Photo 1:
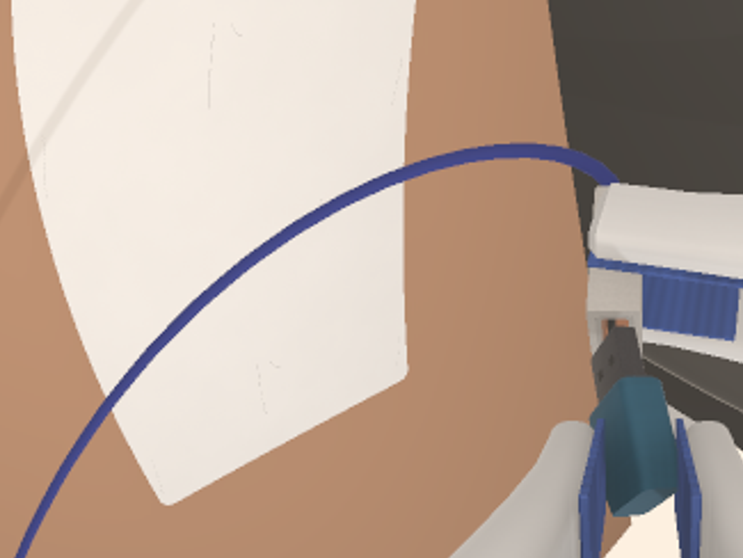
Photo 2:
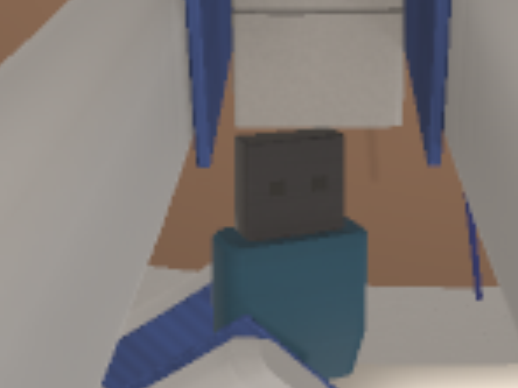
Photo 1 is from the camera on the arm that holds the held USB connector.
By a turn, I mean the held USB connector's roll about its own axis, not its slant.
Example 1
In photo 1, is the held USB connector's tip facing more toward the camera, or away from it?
away

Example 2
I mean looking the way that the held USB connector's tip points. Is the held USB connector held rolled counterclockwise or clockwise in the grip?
clockwise
